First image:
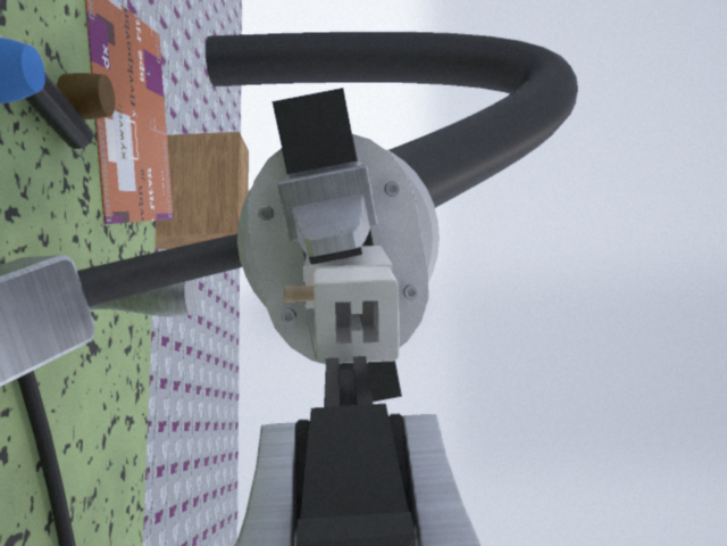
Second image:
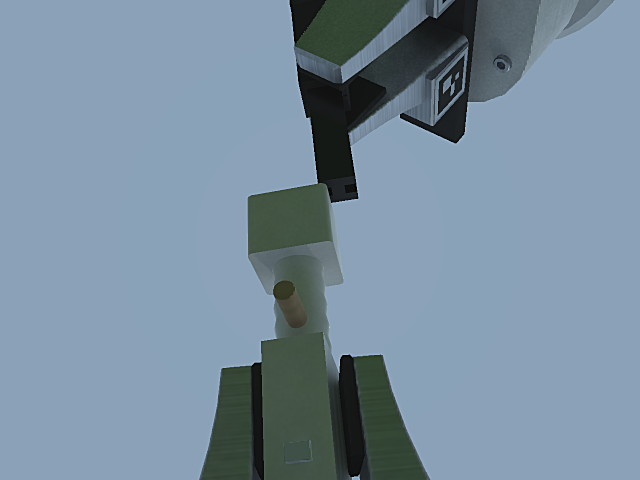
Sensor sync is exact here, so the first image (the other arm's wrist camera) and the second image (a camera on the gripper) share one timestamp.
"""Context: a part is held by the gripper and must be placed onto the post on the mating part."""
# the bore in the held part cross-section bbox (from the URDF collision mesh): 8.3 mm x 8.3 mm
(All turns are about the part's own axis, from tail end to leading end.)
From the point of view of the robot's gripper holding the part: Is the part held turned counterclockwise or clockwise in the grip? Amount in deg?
counterclockwise, 10 degrees

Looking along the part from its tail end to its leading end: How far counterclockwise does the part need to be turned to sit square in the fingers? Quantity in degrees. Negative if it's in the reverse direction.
-10

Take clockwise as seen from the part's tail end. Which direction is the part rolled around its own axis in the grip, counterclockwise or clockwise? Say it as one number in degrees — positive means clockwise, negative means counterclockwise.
-10
